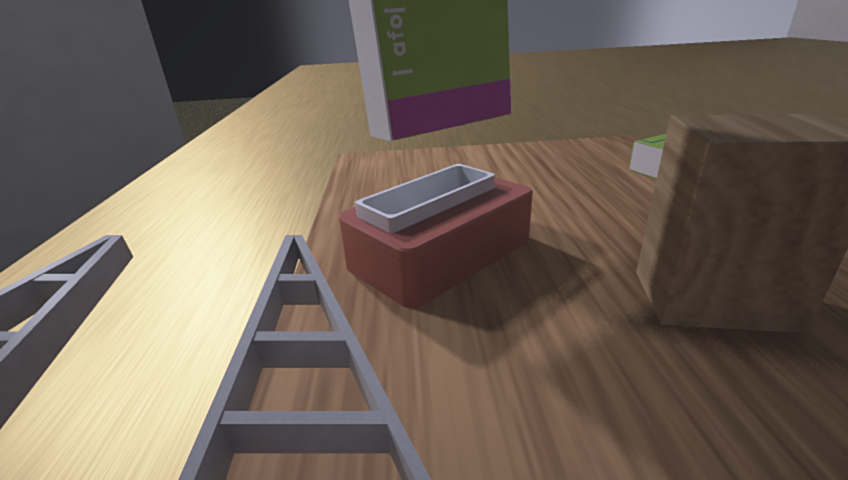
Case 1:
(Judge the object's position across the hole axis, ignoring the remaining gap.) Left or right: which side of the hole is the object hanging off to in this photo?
right

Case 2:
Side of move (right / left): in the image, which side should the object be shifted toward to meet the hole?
Left

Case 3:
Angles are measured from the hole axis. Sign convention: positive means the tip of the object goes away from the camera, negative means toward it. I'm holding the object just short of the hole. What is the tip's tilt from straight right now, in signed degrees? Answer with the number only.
-4

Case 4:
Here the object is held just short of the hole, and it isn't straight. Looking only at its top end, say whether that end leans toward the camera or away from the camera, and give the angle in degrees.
Away from the camera, 4°

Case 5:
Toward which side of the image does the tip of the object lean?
Right

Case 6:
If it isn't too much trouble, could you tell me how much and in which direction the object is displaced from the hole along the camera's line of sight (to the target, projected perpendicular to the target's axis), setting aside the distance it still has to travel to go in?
3.3 mm away from the camera
